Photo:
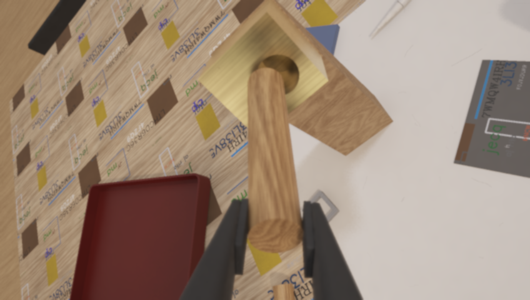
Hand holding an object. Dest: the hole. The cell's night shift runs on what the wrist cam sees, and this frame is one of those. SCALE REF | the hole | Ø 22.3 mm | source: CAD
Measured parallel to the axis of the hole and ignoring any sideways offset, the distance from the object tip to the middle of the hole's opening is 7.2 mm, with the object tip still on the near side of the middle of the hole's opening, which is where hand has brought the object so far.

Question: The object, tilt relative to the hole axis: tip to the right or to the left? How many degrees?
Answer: 5° left
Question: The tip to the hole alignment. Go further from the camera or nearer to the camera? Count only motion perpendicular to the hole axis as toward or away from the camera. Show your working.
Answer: Tip at (265, 83), hole at (278, 75)
Gap along the axis ≈ 7.2 mm
Pushed straight in, it lands at (266, 79)
Its miss has a component of 4.5 px further from the camera
Scale that way ≈ 1.86 px/mm
Offset = 4.5 / 1.86 = 2.4 mm
So: nearer
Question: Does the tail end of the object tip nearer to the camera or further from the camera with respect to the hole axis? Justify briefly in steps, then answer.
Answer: Tip at (265, 83)
50 mm back along its center line: (269, 147)
If it were straight, that would be at (260, 125)
The difference has a component of 22.8 px further from the camera
At about 2.22 px/mm, that's 22.8 / 2.22 = 10.3 mm
Its tail end leans asin(10.3 / 50) = 12° that way, so its tip points nearer to the camera
So: further
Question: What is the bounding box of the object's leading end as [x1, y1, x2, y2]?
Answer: [247, 67, 283, 98]
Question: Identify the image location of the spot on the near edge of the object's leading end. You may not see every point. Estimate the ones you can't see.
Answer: (267, 67)
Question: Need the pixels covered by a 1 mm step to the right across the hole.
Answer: 1.9
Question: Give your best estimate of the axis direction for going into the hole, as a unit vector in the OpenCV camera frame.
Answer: [0.05, -0.48, 0.88]
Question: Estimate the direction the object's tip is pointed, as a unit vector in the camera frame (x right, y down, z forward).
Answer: [-0.03, -0.65, 0.76]
